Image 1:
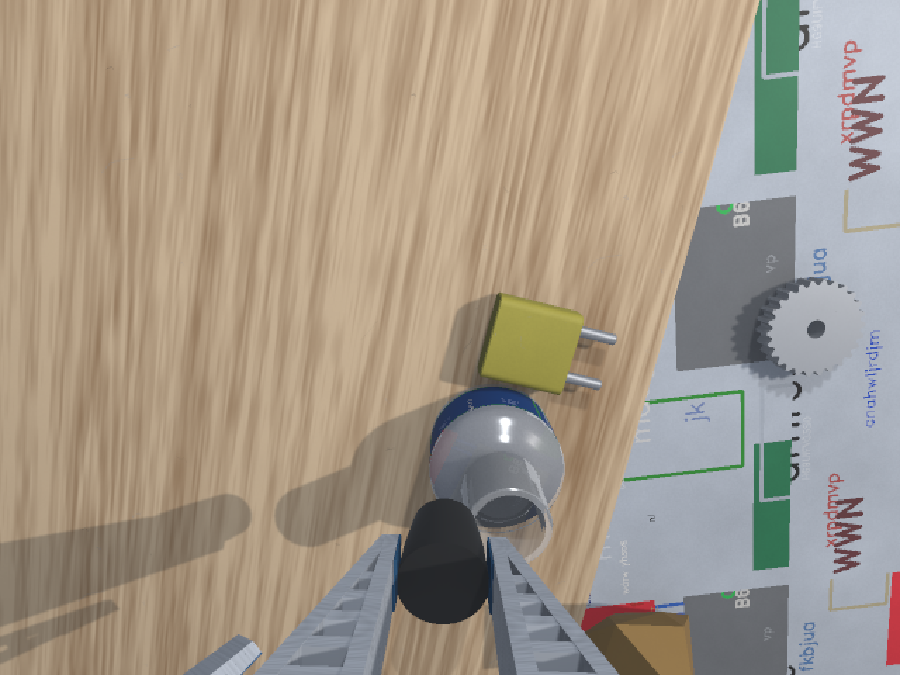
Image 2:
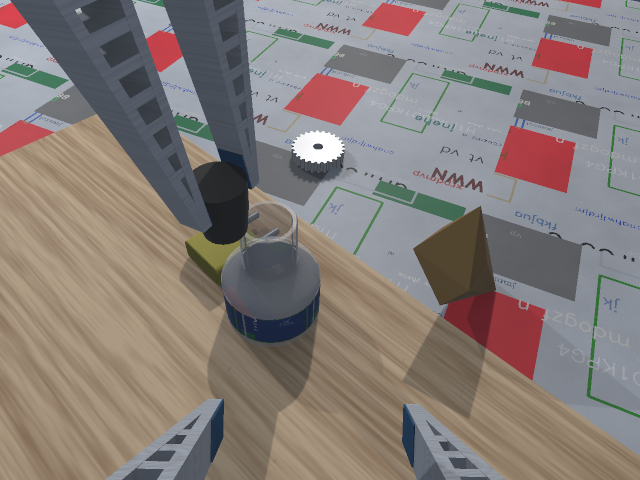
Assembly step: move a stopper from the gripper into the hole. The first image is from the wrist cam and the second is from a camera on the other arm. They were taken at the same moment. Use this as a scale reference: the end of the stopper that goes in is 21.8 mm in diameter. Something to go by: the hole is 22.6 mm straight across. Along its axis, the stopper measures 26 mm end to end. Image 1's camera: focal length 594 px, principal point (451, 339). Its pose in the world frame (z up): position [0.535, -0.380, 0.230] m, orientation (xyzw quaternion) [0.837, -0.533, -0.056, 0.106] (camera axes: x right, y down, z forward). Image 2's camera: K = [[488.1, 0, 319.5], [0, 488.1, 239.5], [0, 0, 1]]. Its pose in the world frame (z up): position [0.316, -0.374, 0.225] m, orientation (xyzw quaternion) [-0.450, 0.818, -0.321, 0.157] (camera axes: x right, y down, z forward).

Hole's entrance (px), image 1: (509, 529)
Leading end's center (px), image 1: (444, 527)
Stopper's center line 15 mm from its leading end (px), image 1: (443, 558)
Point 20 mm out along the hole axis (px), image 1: (517, 568)
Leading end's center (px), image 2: (225, 227)
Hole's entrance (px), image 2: (267, 220)
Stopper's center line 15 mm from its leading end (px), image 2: (220, 201)
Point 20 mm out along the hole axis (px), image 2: (265, 187)
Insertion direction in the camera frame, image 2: [-0.03, 0.67, 0.74]
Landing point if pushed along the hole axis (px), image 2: (227, 242)
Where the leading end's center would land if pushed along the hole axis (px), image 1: (444, 510)

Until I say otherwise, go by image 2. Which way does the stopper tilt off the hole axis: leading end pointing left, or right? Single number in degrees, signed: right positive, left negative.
0.9

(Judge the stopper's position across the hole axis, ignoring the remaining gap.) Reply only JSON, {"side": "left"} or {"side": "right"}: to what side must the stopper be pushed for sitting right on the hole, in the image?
{"side": "right"}

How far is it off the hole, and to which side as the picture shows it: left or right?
18.2 mm to the left

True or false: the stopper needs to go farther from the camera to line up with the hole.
True

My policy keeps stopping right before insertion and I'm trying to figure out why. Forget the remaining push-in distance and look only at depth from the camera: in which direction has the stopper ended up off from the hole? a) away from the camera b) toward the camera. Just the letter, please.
b

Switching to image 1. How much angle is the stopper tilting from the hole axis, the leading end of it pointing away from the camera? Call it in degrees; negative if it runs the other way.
0.2

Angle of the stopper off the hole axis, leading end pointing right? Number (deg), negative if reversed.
1.2
